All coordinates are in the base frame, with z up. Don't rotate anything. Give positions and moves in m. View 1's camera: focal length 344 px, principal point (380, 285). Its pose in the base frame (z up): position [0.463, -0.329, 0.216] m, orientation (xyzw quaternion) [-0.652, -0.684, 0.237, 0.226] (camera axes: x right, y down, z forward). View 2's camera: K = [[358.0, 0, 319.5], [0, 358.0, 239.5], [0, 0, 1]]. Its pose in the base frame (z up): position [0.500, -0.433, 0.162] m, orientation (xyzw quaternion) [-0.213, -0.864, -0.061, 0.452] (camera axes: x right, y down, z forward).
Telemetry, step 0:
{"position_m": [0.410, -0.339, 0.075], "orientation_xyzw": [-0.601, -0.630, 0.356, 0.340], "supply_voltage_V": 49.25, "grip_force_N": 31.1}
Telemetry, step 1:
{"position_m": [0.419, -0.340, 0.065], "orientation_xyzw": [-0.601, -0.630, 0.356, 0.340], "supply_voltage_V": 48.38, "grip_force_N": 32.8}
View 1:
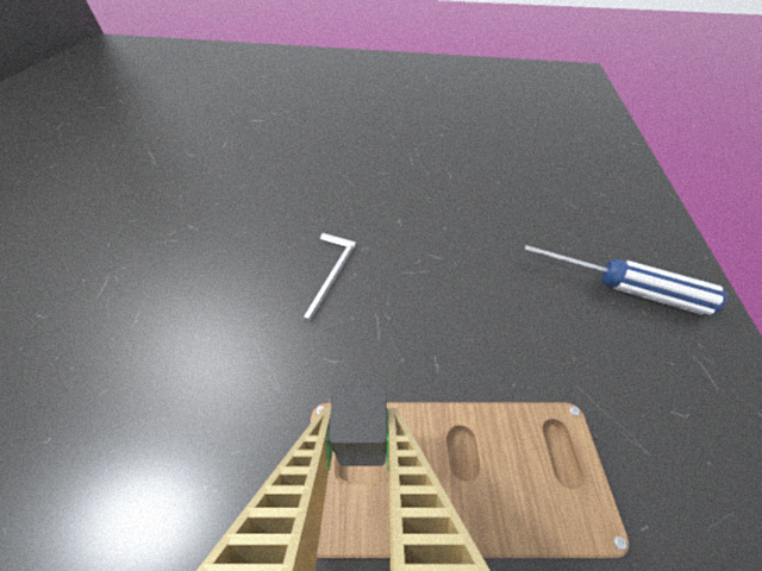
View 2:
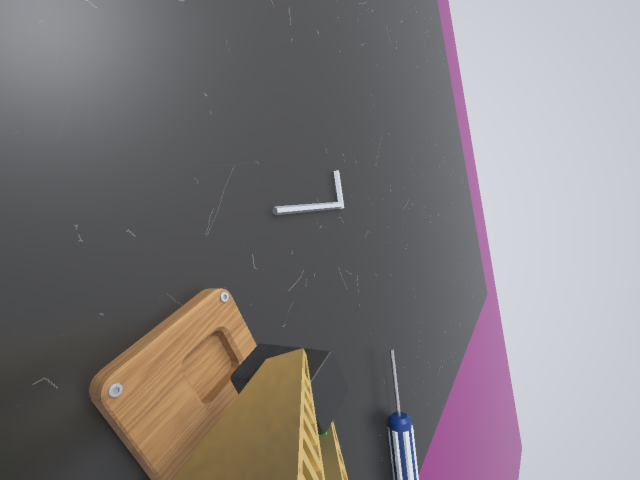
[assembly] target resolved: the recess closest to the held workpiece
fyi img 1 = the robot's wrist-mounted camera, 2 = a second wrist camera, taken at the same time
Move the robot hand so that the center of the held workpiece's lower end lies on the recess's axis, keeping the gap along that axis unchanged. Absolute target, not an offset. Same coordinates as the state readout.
[0.418, -0.340, 0.065]

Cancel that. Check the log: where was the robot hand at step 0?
[0.410, -0.339, 0.075]

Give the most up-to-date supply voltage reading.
48.38 V
